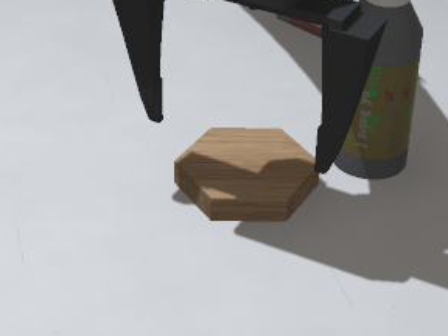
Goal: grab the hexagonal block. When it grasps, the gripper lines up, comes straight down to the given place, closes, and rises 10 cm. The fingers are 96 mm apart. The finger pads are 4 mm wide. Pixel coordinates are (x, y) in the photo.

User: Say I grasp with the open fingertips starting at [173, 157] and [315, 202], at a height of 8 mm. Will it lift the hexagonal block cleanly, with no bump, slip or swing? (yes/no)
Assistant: yes
